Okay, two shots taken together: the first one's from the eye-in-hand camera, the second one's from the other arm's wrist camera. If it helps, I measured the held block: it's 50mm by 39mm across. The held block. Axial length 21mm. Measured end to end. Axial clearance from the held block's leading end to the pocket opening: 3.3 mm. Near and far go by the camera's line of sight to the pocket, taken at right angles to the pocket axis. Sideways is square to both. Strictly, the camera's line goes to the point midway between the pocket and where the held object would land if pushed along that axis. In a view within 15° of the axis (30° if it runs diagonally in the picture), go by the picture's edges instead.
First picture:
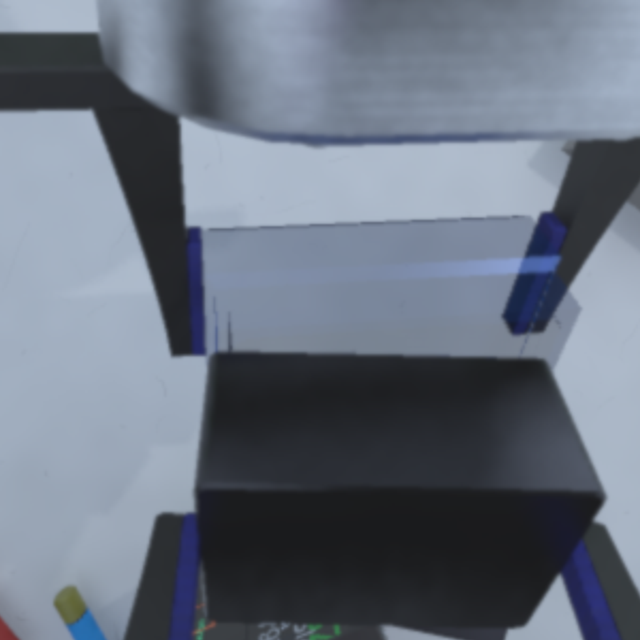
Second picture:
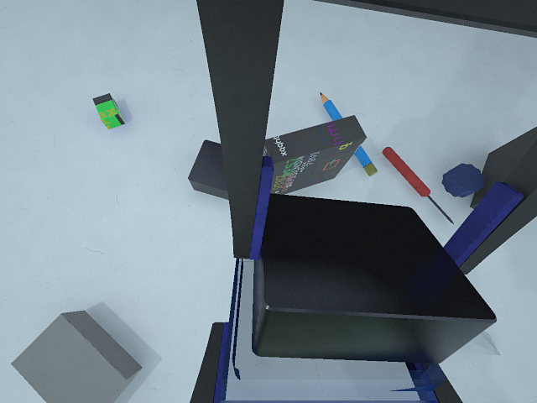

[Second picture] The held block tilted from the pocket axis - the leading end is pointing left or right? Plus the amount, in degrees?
Left, 7°

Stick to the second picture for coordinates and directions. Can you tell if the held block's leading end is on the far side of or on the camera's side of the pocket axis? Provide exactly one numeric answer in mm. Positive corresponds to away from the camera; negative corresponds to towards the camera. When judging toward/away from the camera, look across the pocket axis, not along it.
1.7

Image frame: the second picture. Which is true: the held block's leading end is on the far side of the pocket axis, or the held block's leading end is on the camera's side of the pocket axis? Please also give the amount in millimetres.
Far side, 1.7 mm

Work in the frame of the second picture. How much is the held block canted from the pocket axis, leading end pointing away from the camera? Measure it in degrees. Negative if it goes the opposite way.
-3

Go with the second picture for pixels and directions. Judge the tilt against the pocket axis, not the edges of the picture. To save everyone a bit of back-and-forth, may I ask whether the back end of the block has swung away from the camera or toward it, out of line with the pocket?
Away

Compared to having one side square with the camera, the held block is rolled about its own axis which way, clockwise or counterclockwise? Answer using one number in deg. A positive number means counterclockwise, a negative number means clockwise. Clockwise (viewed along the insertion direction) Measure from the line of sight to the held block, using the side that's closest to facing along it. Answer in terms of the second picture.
34

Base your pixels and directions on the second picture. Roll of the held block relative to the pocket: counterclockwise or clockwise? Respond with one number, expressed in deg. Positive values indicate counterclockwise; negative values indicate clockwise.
1

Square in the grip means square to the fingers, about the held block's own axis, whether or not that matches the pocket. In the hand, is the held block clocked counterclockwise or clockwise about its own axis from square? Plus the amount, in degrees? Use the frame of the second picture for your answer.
0°
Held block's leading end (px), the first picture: (364, 432)
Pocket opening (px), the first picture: (384, 413)
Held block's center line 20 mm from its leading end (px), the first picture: (380, 557)
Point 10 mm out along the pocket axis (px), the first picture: (400, 466)
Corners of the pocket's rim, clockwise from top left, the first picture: (231, 339), (565, 318), (499, 468), (231, 492)
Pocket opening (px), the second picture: (318, 298)
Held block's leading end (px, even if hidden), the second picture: (333, 291)
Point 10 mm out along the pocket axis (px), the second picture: (323, 278)
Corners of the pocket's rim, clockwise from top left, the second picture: (242, 250), (377, 250), (433, 370), (230, 370)
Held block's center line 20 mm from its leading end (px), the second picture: (355, 247)
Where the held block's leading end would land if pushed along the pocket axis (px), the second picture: (331, 297)
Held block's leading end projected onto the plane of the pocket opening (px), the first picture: (360, 415)

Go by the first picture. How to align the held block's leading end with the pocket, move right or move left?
Right
